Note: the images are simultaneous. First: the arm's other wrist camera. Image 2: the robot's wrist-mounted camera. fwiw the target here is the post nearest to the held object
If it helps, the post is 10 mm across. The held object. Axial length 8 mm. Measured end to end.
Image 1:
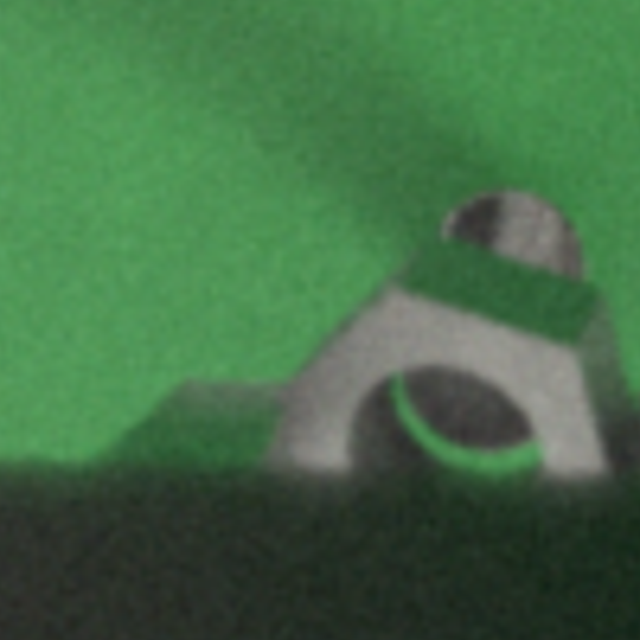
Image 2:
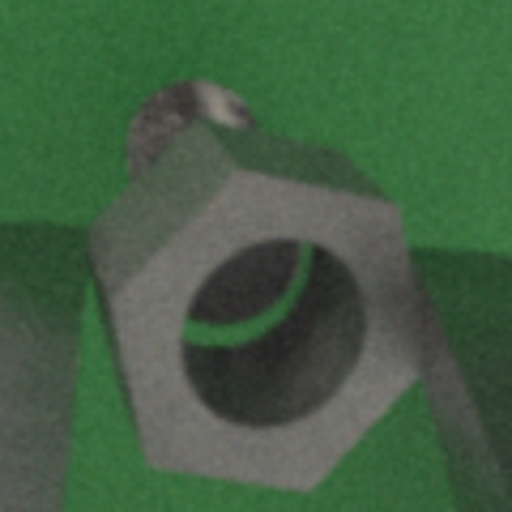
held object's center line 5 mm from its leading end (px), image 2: [254, 302]
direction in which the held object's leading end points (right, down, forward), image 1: [0.25, -0.41, 0.88]
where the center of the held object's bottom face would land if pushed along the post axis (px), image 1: [485, 377]
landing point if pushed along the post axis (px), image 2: [225, 250]
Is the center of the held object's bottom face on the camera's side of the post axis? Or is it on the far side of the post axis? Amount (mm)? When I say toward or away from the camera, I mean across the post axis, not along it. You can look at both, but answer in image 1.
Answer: 0.0 mm
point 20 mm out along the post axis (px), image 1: [450, 557]
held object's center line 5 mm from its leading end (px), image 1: [461, 428]
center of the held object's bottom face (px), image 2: [228, 261]
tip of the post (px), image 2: [225, 251]
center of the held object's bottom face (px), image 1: [483, 388]
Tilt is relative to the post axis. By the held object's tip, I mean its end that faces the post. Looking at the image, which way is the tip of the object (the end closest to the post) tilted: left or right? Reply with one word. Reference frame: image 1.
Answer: right
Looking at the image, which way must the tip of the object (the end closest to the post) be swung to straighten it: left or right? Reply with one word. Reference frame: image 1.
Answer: left
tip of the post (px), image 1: [485, 377]
